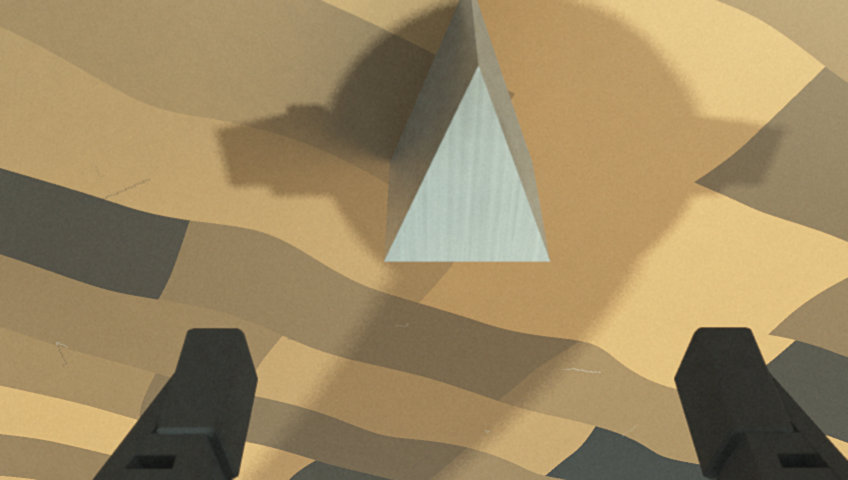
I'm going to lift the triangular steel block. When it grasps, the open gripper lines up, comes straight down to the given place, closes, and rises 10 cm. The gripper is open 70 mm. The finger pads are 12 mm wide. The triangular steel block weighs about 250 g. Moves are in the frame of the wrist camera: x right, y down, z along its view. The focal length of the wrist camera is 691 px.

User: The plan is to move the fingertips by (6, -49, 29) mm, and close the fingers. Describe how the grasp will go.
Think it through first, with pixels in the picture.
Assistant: Open fingertips: (314, 92) and (657, 90)
Their height above the table: 19 mm
Way in: clear.
The fingers overlap it by 16 mm from their tips.
Width at the pads: 15 mm
Once gripped, the pads press on it about 20° from head-on.
Weight: about 250 g
Center of mass: (466, 154), 17 mm horizontally from the middle of where it's gripped
The pads can hold that.
Answer: It's held firmly, and lifts cleanly.

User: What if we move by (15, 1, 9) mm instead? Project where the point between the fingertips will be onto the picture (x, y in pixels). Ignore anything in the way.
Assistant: (546, 350)

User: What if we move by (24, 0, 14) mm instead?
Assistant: (590, 341)
